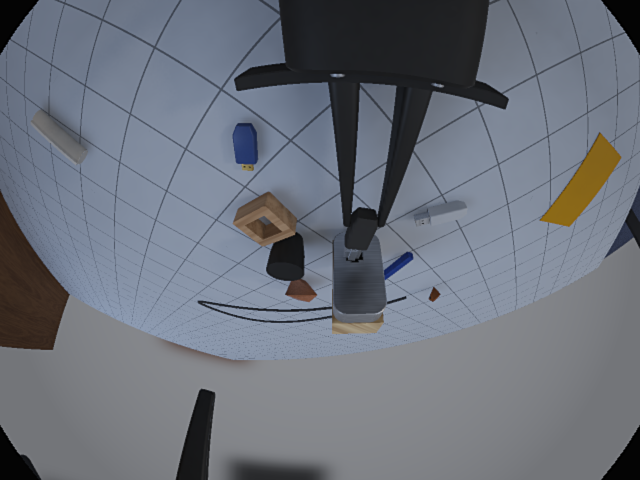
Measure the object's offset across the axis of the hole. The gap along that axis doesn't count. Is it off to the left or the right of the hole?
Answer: left
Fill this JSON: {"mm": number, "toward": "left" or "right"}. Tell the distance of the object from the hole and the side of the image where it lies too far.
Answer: {"mm": 3, "toward": "left"}
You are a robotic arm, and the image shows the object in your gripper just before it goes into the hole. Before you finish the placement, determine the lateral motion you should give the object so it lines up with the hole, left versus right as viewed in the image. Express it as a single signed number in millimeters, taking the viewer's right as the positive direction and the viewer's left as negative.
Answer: +3 mm
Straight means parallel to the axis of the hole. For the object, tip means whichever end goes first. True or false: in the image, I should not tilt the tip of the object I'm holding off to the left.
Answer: True
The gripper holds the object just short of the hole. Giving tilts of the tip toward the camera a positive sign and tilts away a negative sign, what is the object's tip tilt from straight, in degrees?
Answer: +2.8°
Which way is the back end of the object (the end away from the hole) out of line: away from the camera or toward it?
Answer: Away from the camera
